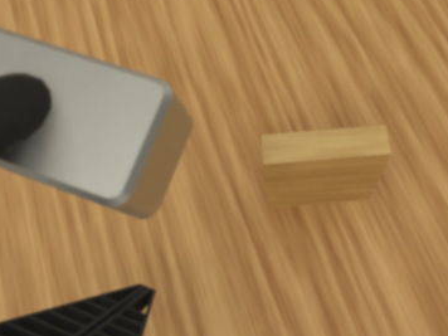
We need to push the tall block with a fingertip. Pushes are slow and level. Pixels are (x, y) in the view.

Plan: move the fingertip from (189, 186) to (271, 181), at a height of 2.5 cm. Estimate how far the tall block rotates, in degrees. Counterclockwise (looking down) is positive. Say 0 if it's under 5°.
0
